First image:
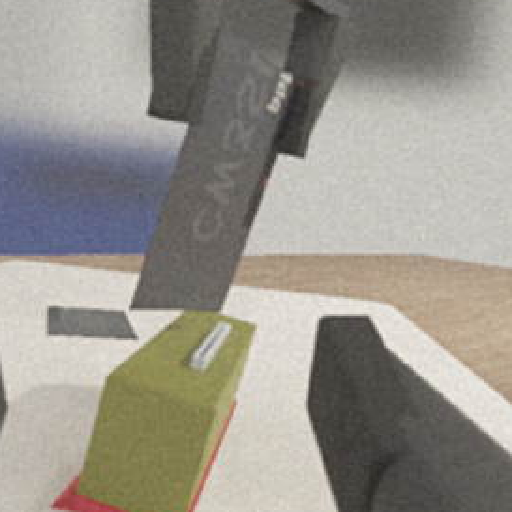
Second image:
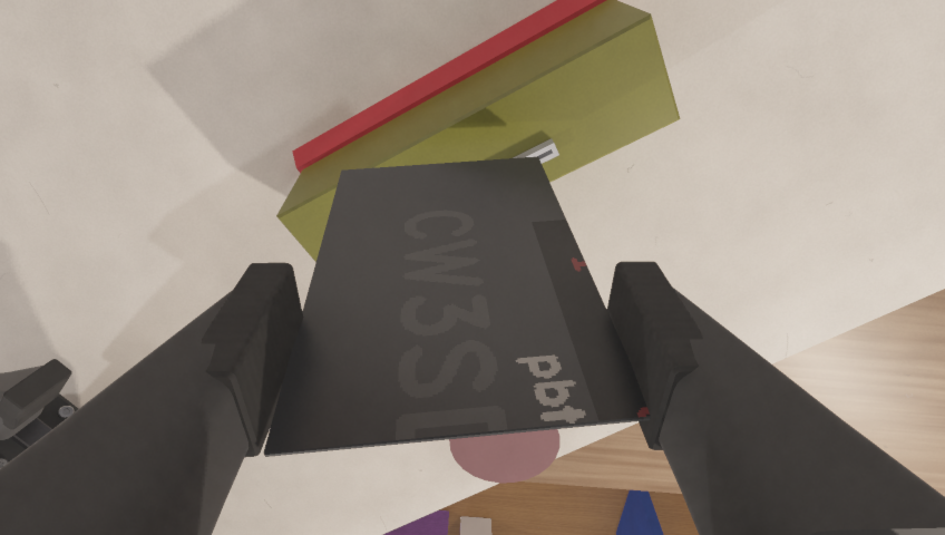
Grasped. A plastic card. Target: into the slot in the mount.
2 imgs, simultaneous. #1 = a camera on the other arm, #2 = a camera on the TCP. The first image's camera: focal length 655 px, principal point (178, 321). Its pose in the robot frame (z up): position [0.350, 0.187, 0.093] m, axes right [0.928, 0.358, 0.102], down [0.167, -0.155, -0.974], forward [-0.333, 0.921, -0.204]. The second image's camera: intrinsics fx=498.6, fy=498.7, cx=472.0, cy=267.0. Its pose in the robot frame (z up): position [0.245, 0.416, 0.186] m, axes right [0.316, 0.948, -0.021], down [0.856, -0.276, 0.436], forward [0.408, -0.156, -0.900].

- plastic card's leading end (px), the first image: (179, 311)
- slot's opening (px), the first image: (214, 339)
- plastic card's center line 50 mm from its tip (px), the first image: (228, 170)
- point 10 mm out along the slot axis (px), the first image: (222, 311)
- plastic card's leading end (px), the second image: (440, 164)
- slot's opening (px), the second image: (468, 192)
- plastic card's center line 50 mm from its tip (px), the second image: (449, 276)
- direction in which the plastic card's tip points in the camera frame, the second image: [-0.09, -0.60, 0.79]
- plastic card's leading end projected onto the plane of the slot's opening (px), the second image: (440, 156)
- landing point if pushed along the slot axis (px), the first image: (174, 327)
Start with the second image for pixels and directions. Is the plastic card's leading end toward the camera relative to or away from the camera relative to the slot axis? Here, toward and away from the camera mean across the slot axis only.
toward
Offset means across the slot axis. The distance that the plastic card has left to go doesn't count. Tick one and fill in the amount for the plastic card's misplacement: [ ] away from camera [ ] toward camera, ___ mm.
Toward camera, 12.0 mm
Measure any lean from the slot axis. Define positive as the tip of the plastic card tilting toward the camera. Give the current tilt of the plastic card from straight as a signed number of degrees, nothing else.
3
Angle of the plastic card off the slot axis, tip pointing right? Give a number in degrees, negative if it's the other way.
-2
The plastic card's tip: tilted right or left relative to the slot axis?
left
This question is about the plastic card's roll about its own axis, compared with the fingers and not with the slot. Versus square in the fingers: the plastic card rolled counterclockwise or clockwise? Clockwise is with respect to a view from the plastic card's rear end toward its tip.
counterclockwise
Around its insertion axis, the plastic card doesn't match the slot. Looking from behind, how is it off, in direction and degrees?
Clockwise by 25°
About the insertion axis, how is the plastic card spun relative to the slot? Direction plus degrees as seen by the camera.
CW 25°
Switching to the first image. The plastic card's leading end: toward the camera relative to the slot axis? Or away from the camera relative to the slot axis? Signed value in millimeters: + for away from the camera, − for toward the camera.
0.2
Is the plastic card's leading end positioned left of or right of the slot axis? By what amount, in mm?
left, 14.1 mm
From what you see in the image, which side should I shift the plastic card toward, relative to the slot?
The right
